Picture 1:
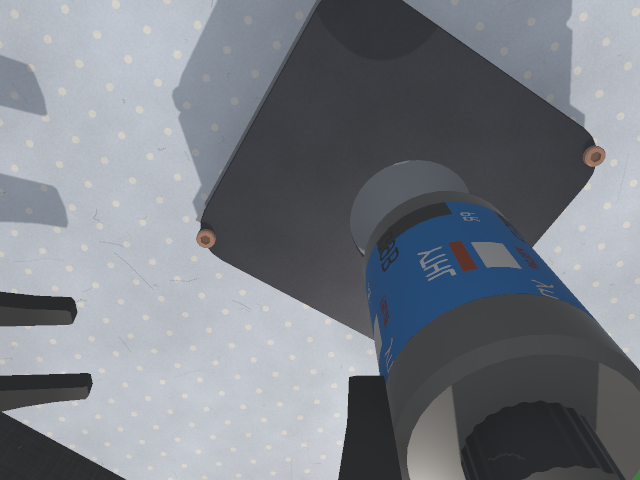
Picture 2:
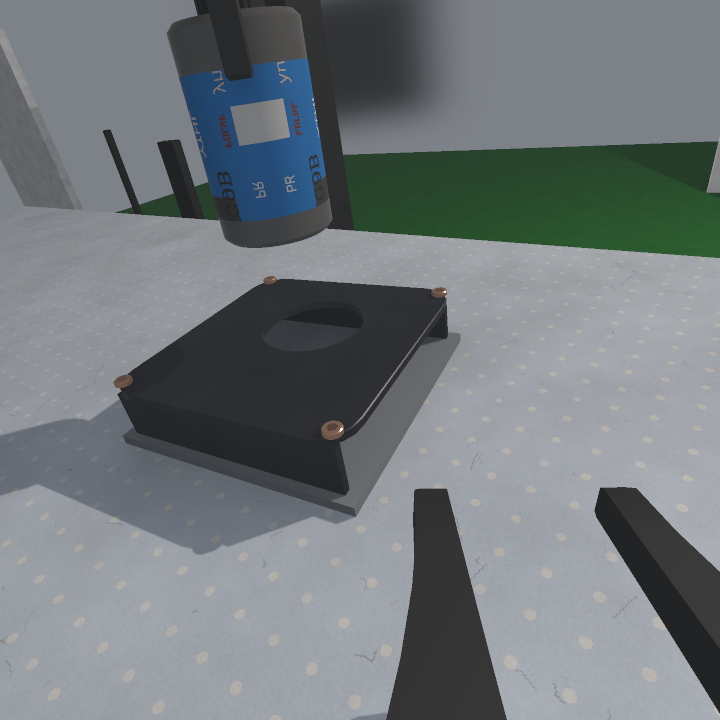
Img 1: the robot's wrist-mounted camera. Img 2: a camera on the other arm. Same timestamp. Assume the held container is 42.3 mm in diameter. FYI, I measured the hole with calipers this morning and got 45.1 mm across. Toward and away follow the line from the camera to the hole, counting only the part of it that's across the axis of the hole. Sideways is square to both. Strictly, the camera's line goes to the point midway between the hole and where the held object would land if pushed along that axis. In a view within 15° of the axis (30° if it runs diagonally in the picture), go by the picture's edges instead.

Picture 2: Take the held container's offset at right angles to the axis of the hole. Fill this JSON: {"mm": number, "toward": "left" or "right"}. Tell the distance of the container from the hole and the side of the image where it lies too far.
{"mm": 5, "toward": "left"}
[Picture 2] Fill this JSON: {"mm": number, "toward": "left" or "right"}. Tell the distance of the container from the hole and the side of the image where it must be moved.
{"mm": 5, "toward": "right"}
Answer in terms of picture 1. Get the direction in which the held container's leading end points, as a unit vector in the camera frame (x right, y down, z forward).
[0.00, -0.41, 0.91]
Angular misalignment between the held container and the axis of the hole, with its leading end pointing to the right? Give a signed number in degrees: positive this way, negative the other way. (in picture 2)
-1
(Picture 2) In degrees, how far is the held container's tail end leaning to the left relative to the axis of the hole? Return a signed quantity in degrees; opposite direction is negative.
-1
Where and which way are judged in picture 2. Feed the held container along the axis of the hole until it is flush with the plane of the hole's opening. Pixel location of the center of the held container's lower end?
x=301, y=326
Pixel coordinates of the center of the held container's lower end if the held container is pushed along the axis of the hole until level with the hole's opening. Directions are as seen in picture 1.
x=412, y=208
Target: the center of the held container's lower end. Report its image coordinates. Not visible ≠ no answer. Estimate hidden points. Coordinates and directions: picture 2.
x=279, y=230
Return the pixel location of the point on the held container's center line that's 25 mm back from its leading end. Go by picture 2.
x=264, y=163
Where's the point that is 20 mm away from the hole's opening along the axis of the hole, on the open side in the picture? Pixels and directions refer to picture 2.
x=304, y=281
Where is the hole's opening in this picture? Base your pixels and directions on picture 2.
x=313, y=324
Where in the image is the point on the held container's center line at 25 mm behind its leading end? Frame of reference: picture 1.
x=460, y=307
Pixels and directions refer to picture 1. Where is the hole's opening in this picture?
x=412, y=221
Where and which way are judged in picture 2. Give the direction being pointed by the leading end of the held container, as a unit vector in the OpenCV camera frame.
[0.13, 0.84, 0.53]
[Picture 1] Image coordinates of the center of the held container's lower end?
x=437, y=260
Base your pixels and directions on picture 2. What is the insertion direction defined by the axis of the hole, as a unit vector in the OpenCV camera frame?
[0.14, 0.84, 0.53]
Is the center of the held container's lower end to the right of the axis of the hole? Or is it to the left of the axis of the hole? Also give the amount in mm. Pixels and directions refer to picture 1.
2 mm right
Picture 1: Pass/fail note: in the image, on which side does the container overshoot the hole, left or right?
Right
